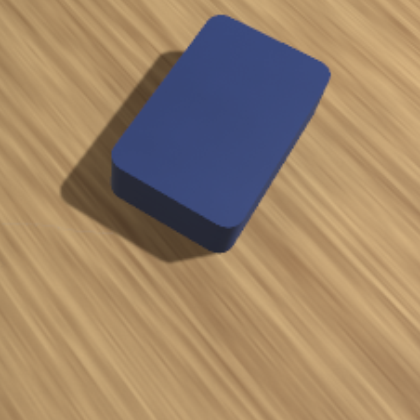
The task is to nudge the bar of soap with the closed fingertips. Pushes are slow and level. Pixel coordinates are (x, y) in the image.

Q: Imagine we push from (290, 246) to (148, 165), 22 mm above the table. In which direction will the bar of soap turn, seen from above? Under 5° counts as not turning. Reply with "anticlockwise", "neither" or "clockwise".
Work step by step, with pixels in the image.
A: In the image, it goes mostly left.
The center of mass is at (219, 129). Projected to the push's height, it's at (222, 118).
The push's line passes below the center of mass.
Pushing left, below the center of mass, turns it clockwise.
Answer: clockwise
